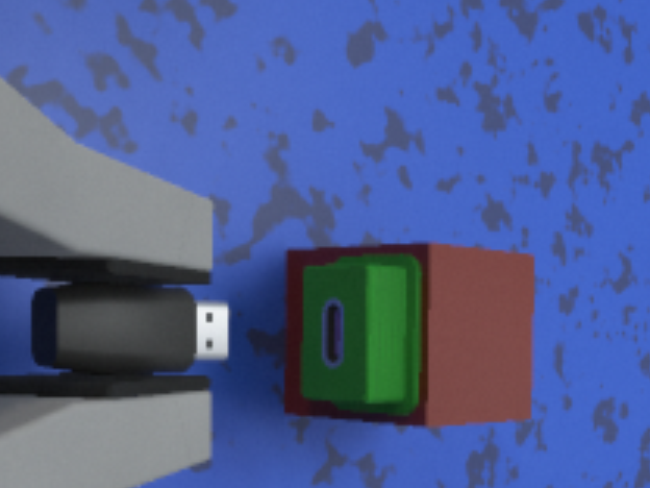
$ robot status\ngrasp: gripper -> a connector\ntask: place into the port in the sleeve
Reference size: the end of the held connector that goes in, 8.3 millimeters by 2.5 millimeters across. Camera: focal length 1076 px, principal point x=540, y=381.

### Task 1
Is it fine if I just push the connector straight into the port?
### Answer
Yes. It's lined up and straight, so guide it straight in.
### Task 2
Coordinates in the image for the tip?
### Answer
x=224, y=331
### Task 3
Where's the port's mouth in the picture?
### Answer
x=333, y=333
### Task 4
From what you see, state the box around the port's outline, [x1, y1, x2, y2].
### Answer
[326, 304, 340, 361]
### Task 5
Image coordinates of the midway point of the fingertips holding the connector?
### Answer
x=142, y=329
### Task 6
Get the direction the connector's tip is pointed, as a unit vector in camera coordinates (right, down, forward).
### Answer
[0.61, -0.02, 0.79]
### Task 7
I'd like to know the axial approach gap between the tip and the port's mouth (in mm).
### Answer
19.9
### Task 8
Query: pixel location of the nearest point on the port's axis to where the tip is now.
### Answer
x=224, y=331
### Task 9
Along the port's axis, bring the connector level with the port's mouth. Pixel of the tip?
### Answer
x=333, y=333
